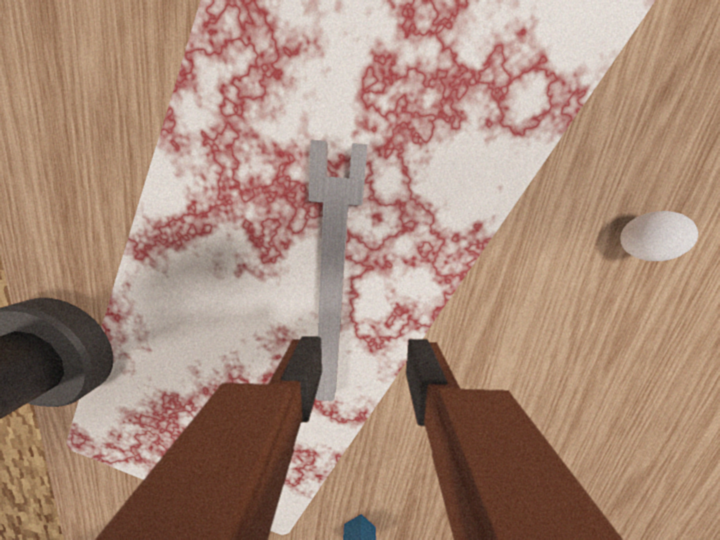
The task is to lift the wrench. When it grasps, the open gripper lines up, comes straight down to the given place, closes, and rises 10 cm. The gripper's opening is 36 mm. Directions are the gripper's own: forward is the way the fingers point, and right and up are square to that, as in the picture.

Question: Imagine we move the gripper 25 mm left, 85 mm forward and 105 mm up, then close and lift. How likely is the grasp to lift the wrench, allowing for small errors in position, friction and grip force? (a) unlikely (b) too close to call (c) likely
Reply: a

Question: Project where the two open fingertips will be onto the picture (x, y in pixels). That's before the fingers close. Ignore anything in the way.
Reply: (301, 136) and (357, 136)
